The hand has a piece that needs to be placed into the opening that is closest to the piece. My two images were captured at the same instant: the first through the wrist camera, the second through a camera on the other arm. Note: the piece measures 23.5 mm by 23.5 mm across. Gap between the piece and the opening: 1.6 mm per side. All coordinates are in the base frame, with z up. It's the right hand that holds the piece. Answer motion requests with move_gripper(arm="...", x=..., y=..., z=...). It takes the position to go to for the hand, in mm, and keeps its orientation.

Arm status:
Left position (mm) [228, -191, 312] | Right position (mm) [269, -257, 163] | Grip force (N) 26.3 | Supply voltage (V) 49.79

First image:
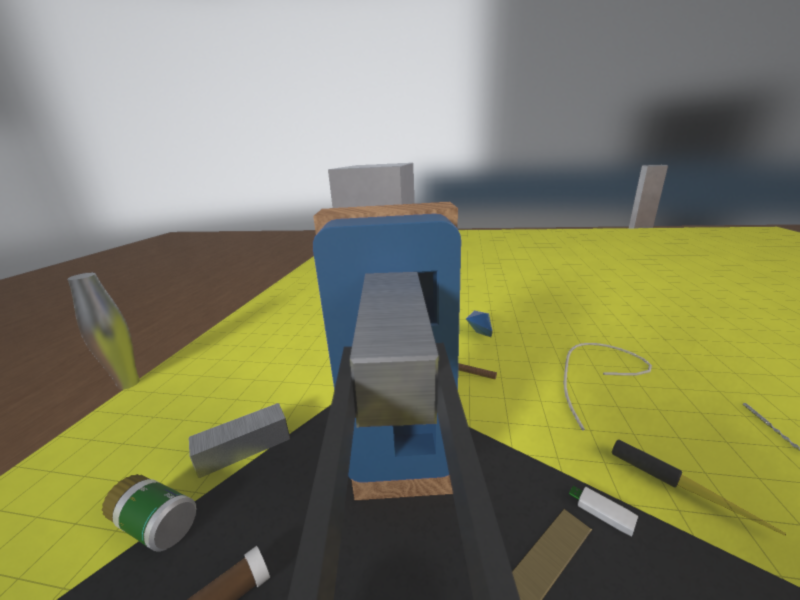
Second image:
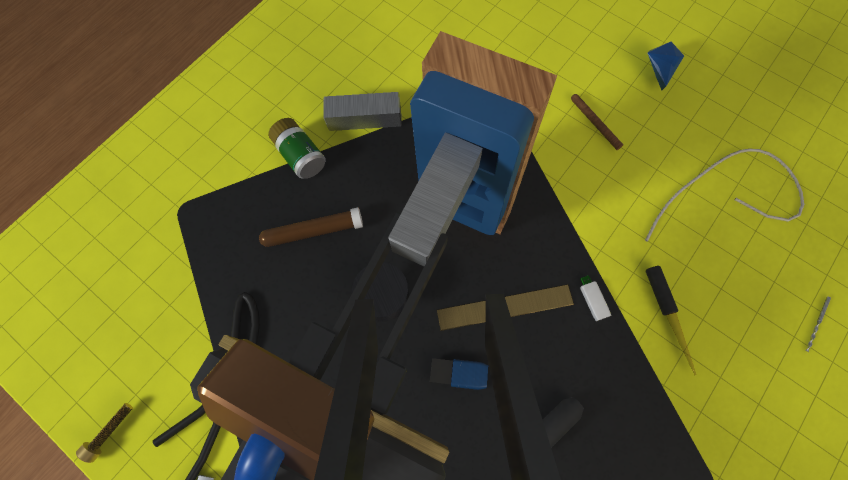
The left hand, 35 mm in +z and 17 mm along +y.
move_gripper(arm="left", x=228, y=-174, z=347)
